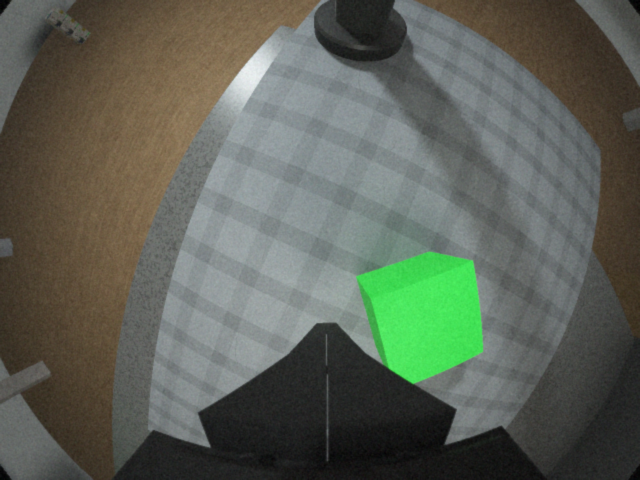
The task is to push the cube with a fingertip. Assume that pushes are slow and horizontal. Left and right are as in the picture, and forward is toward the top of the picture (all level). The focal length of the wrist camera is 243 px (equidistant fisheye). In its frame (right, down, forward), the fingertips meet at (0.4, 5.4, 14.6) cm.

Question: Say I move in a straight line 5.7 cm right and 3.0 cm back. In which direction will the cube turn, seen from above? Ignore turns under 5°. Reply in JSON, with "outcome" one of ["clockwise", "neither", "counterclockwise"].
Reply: {"outcome": "counterclockwise"}
